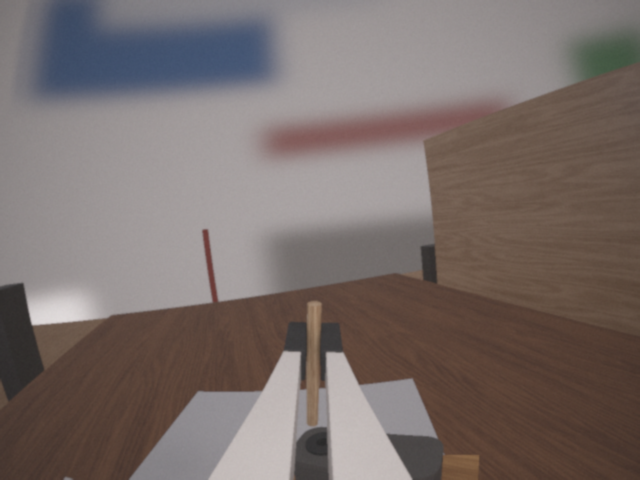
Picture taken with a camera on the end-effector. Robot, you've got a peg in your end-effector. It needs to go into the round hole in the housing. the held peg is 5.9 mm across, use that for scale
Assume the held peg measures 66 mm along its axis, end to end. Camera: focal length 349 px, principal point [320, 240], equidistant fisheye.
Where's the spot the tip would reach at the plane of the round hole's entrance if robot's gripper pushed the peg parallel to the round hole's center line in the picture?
[315, 441]
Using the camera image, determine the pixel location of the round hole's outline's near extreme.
[323, 445]
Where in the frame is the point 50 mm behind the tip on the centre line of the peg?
[313, 337]
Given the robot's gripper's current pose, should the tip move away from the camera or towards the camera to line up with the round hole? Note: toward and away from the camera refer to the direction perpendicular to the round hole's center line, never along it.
towards
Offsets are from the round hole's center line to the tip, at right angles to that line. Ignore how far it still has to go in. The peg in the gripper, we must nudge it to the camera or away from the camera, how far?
To the camera, 1 mm.
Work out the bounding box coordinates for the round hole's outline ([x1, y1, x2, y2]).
[316, 437, 330, 445]
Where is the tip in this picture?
[312, 422]
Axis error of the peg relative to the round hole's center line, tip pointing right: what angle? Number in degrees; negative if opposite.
-7
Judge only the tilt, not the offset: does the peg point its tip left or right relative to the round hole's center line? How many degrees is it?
left, 7°
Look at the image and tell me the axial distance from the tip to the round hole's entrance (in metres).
0.012 m
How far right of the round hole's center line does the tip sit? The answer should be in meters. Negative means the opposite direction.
-0.004
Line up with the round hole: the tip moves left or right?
right
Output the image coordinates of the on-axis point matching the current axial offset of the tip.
[320, 423]
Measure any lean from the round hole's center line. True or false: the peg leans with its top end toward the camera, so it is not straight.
True
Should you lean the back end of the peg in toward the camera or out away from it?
away
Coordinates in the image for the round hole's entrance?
[323, 441]
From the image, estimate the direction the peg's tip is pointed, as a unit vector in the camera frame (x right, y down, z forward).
[-0.02, 0.98, 0.20]
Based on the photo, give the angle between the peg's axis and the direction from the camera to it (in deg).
48°
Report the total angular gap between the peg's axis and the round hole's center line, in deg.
11°
